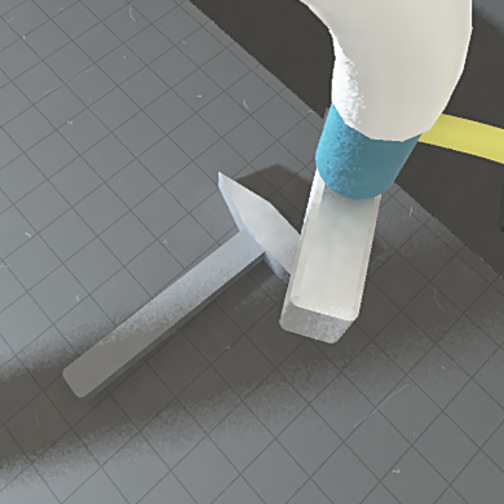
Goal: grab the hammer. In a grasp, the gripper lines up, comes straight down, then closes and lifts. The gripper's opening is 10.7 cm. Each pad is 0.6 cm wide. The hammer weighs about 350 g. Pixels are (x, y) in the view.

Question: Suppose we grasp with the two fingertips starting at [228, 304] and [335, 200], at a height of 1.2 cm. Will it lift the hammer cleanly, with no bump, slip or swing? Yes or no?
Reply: Yes
